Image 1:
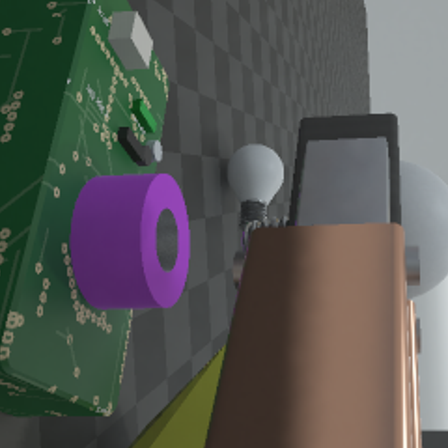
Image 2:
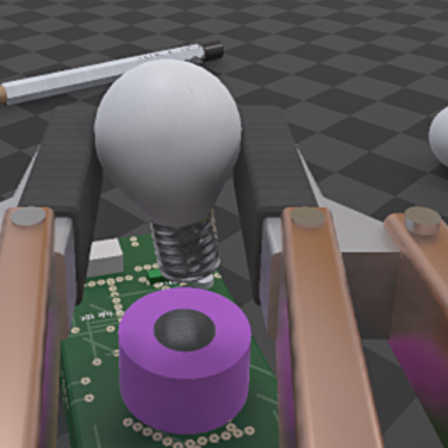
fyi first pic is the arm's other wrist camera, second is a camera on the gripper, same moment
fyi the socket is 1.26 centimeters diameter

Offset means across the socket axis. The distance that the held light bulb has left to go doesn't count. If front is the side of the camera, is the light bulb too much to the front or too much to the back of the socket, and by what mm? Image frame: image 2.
Too much to the front, 3.1 mm.
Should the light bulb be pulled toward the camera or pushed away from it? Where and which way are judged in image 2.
pushed
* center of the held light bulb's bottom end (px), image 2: (189, 265)
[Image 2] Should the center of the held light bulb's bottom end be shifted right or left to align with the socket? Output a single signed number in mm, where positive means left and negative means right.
0.8
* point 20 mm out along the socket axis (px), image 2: (185, 242)
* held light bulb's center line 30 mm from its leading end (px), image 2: (165, 117)
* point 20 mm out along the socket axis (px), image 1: (267, 236)
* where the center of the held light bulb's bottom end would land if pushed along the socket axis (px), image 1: (165, 254)
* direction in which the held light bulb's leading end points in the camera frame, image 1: [-0.97, 0.16, 0.18]
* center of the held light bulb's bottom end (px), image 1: (252, 252)
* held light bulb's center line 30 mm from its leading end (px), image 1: (407, 227)
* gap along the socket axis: 17.2 mm
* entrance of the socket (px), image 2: (184, 329)
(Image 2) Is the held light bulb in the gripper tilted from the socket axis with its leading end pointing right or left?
right
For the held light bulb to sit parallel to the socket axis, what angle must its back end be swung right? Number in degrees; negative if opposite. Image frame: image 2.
9
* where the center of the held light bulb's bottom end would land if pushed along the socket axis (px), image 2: (188, 340)
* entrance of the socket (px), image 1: (167, 240)
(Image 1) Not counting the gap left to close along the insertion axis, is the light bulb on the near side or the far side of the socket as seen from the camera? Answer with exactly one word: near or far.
near
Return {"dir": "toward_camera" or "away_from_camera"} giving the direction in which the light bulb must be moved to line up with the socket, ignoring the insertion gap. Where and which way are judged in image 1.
{"dir": "away_from_camera"}
